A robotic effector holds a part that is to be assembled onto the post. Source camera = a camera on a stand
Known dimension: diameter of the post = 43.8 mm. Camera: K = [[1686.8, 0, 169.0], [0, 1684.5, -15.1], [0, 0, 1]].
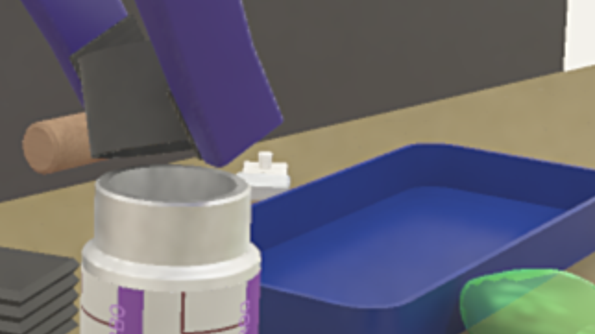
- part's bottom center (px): (175, 147)
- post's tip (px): (173, 182)
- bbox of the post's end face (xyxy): [98, 164, 247, 202]
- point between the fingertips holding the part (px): (179, 116)
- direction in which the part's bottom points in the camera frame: [0.13, 0.98, -0.16]
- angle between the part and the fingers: 35.7°
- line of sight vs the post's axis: 75.2°
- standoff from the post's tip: 8.9 mm
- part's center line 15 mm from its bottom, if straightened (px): (176, 95)
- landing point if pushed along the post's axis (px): (174, 177)
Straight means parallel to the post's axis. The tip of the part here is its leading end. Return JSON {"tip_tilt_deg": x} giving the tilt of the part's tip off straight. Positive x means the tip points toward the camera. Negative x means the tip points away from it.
{"tip_tilt_deg": 17.3}
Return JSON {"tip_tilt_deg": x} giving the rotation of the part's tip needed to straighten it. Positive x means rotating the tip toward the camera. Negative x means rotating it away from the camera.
{"tip_tilt_deg": -17.3}
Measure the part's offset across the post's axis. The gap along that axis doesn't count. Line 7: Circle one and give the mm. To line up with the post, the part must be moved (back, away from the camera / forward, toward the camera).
Forward, toward the camera, 5.6 mm
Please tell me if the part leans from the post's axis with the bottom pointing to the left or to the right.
right
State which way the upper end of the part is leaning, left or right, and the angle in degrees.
Left, 9.1 degrees
